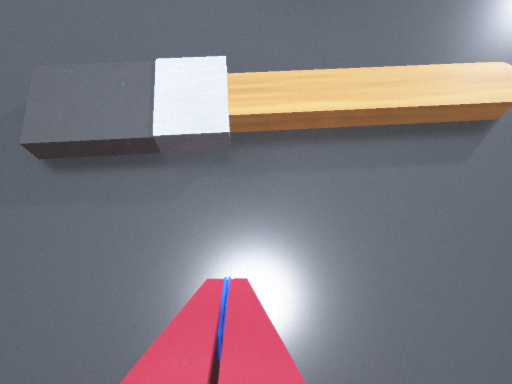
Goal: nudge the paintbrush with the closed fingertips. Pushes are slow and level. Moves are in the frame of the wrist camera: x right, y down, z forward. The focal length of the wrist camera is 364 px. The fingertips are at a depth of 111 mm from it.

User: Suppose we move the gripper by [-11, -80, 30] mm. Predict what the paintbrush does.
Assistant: It slides, and turns clockwise by about 20° (seen from above).
